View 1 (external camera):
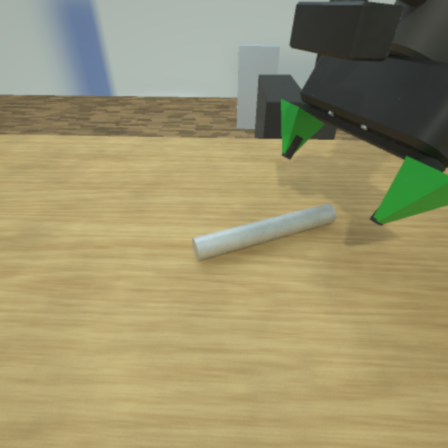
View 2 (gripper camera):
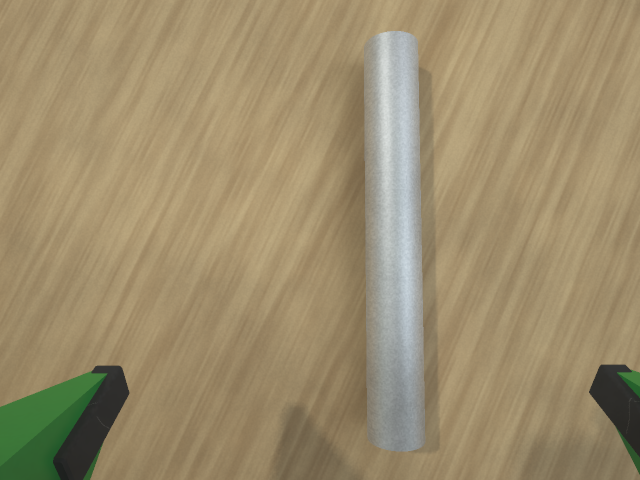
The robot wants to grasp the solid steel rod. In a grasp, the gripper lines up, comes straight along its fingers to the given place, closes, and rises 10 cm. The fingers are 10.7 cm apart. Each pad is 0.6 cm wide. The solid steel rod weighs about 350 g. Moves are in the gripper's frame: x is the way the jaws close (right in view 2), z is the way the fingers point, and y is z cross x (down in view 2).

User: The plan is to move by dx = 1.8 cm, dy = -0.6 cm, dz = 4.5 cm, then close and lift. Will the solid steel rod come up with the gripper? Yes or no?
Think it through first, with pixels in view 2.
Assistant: Open fingertips: (240, 259) and (567, 259)
Their height above the table: 2.4 cm
Way in: clear.
Between the pads: nothing. They close 0.3 cm short of it.
Answer: No

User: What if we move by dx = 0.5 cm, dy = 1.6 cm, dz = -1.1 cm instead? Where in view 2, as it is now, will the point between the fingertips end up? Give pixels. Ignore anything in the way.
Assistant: (386, 467)

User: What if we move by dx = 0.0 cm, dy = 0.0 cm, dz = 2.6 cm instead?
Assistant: (351, 308)

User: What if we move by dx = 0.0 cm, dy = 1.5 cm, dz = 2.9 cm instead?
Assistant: (349, 344)

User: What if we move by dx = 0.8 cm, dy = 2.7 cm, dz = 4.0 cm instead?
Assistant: (367, 349)
